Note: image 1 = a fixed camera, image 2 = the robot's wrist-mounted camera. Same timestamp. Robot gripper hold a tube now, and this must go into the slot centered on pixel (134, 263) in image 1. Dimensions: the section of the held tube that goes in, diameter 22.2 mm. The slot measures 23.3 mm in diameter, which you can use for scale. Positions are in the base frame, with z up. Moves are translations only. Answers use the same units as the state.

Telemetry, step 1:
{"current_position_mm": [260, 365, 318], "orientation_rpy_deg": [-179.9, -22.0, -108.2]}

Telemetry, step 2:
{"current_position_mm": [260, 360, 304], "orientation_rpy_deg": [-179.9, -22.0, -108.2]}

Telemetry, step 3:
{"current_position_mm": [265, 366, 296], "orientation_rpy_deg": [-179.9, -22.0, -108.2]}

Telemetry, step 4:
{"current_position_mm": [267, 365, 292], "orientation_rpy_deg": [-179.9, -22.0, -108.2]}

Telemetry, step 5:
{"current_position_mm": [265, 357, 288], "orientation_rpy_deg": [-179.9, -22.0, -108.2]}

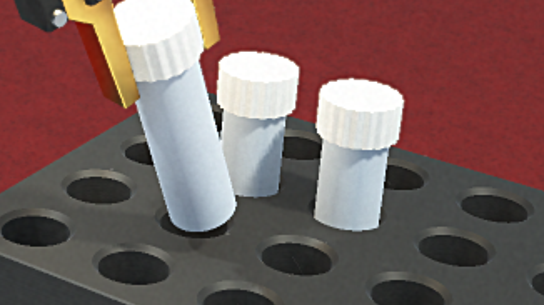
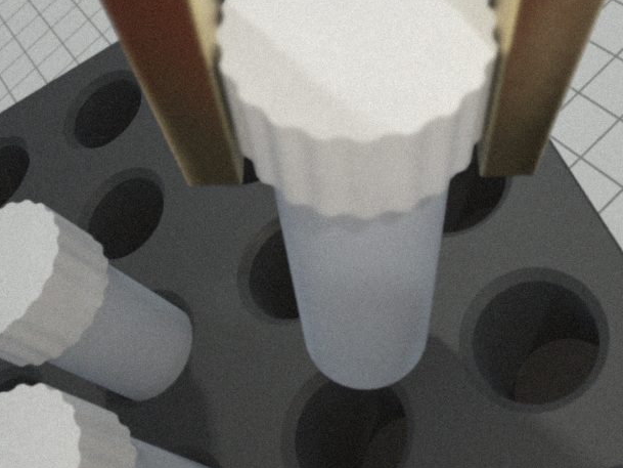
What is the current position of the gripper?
[265, 357, 288]
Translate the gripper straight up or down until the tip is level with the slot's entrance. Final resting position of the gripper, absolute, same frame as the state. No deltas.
[265, 357, 276]
